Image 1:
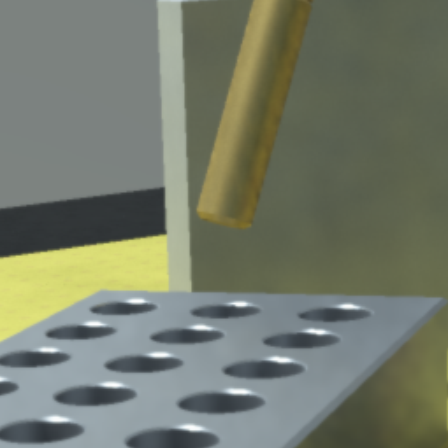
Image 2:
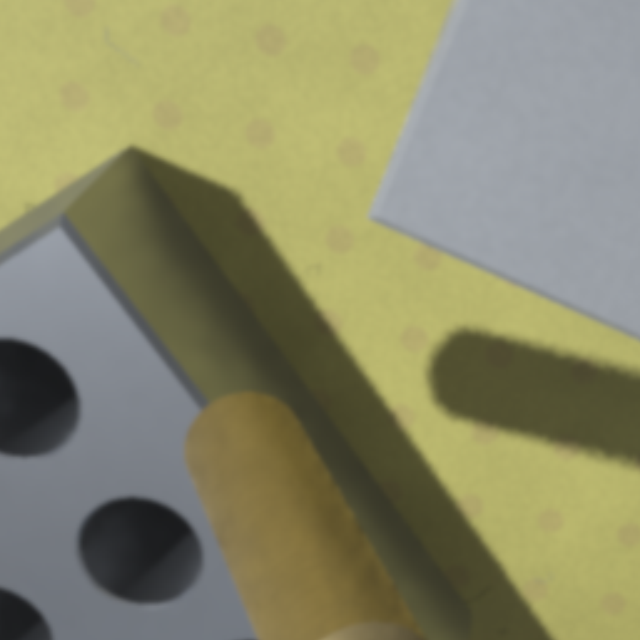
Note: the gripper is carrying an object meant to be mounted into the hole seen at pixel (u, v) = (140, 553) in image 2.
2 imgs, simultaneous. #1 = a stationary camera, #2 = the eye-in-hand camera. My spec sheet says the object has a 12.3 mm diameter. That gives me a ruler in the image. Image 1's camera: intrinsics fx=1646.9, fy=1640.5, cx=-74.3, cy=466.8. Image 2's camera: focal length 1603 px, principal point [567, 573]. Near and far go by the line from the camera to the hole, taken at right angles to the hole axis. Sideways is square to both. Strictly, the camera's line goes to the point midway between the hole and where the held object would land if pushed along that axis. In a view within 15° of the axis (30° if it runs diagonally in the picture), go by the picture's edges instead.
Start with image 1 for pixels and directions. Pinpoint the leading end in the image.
[222, 223]

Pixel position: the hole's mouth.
[226, 310]

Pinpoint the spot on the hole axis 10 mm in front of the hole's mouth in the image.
[225, 262]

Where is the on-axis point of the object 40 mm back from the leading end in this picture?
[272, 42]

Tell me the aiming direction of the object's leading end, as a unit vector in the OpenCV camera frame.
[-0.25, 0.96, 0.12]

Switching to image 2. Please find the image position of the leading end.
[242, 443]

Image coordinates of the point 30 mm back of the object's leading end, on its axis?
[309, 578]

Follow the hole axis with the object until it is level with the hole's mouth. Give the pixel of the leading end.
[264, 392]

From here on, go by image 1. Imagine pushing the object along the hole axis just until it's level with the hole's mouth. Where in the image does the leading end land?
[224, 285]

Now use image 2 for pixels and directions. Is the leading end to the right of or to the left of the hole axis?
Right

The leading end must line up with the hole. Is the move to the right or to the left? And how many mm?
Left, 4.8 mm

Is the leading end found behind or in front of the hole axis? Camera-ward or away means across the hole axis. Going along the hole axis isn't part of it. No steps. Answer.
In front

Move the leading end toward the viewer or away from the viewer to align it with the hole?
Away

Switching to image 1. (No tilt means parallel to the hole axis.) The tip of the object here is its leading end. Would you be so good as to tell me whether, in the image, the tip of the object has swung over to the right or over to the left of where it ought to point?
It has swung 16.9° over to the left.

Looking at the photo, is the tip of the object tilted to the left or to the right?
To the left.
